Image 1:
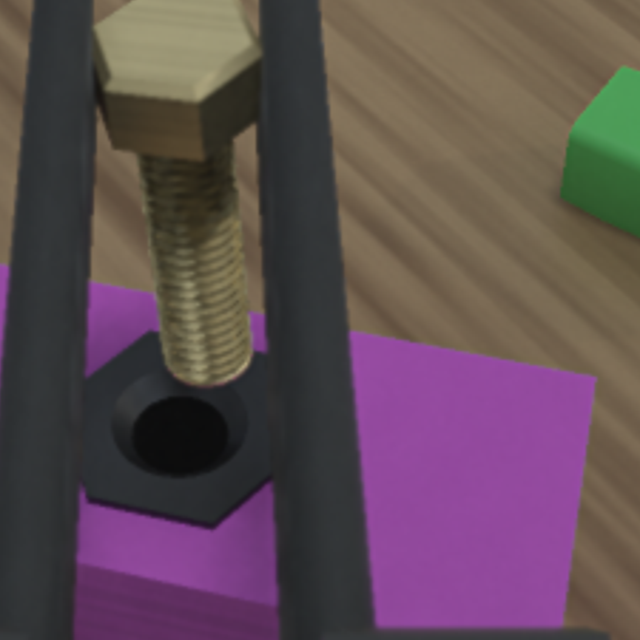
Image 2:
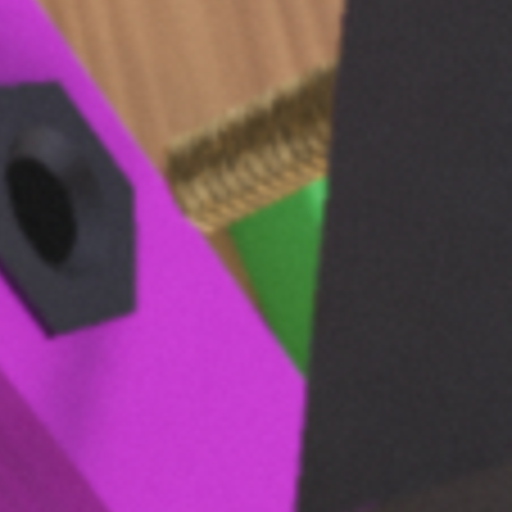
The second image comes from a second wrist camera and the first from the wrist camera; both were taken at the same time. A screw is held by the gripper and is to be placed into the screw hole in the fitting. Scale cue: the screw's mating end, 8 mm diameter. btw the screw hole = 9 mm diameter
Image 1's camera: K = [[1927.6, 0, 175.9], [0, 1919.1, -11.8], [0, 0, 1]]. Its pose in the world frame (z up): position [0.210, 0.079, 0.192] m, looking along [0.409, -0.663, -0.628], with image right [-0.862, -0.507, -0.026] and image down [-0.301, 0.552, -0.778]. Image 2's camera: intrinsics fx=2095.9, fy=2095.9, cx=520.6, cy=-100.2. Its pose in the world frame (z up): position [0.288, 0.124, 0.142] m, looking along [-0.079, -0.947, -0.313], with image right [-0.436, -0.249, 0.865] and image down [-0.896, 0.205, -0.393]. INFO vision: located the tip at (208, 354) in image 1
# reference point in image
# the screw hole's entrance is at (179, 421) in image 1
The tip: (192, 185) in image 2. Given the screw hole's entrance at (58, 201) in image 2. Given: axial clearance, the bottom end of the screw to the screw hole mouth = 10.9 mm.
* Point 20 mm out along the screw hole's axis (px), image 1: (173, 272)
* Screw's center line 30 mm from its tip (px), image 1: (179, 98)
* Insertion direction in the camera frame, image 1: [0.03, 0.78, 0.63]
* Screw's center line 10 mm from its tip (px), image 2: (296, 133)
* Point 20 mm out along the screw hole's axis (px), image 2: (271, 108)
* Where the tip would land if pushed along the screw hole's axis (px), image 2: (78, 234)
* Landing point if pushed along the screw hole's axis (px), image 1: (210, 432)

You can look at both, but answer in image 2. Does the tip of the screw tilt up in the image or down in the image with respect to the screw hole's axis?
Down

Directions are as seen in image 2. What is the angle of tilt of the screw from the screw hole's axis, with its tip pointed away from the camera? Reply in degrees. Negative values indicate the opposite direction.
1

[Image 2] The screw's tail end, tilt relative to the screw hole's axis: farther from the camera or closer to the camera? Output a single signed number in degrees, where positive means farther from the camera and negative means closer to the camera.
-1

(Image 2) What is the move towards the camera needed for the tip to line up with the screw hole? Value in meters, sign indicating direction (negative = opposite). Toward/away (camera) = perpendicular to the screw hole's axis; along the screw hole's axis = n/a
0.0007

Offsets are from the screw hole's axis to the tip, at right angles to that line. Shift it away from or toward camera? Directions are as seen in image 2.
Toward

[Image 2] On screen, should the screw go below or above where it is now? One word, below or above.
above

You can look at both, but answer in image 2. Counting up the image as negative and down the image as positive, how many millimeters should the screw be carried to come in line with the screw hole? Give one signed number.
-3.0 mm

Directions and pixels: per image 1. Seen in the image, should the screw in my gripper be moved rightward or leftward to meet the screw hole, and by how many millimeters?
Leftward, 2.8 mm
